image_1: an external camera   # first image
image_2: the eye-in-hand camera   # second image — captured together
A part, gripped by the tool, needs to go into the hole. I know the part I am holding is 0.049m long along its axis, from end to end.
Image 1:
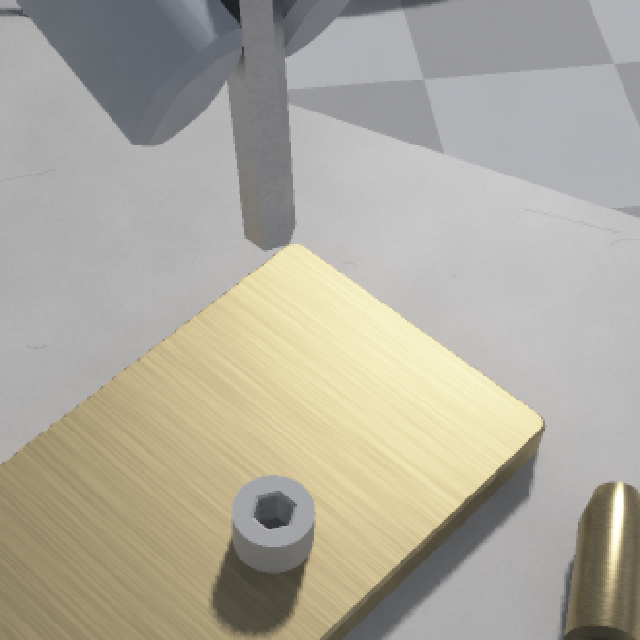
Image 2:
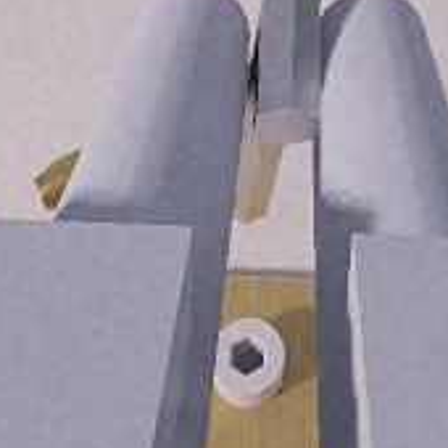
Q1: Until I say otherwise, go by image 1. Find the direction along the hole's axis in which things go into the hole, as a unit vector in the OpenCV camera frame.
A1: [-0.01, 0.54, 0.84]
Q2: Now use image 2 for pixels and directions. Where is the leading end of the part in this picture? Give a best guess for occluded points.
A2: (245, 203)
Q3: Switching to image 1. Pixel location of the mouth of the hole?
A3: (273, 510)
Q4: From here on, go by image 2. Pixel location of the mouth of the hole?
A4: (247, 354)
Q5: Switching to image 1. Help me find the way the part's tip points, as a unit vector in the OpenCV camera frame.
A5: [0.06, 0.46, 0.88]
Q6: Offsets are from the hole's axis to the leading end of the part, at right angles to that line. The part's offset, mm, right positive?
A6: -1 mm
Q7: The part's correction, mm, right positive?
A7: 1 mm
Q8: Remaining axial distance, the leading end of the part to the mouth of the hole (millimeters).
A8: 68 mm
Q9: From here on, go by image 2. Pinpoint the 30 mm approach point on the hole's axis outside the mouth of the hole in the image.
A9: (248, 296)
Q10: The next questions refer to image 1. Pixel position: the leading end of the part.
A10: (270, 232)
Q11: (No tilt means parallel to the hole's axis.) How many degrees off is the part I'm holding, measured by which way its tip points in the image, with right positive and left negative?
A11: 4°
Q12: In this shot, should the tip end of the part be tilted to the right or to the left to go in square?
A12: It should be tilted to the left.
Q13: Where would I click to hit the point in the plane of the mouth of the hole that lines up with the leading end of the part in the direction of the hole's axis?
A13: (268, 504)
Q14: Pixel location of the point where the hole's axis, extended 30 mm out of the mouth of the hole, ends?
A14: (275, 410)
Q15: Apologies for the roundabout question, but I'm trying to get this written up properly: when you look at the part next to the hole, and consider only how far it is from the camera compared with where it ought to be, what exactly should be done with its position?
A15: Move it closer to the camera
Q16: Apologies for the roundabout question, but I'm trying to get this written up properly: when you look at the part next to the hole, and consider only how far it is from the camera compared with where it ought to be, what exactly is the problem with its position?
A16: It's too far from the camera
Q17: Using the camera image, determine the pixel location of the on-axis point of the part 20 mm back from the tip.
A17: (261, 126)
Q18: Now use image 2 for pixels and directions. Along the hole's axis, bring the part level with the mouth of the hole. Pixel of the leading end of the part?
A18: (246, 362)
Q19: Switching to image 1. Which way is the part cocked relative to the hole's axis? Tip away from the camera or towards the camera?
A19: Away
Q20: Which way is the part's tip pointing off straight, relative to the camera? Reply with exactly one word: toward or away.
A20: away
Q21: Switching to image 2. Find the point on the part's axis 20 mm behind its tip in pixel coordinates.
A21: (262, 129)
